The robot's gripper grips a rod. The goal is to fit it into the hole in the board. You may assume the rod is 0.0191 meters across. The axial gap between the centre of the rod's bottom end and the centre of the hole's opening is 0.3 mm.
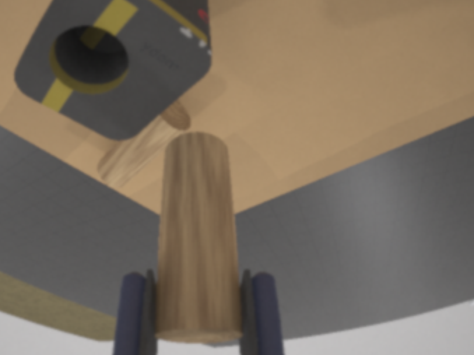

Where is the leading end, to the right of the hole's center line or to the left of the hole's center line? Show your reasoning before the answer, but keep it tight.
Leading end at [196, 155], hole at [88, 61]
Gap along the axis ≈ 0.3 mm
Pushed straight in, it lands at [196, 154]
Its miss has a component of 123.0 px to the right
Scale that way ≈ 3.83 px/mm
Offset = 123.0 / 3.83 = 32.1 mm
So: Right
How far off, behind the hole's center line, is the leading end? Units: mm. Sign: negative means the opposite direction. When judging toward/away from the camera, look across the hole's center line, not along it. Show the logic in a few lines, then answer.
Leading end at [196, 155], hole at [88, 61]
Gap along the axis ≈ 0.3 mm
Pushed straight in, it lands at [196, 154]
Its miss has a component of 76.9 px away from the viewer
Scale that way ≈ 2.88 px/mm
Offset = 76.9 / 2.88 = 26.7 mm
So: 26.7
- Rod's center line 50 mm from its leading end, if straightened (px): [195, 327]
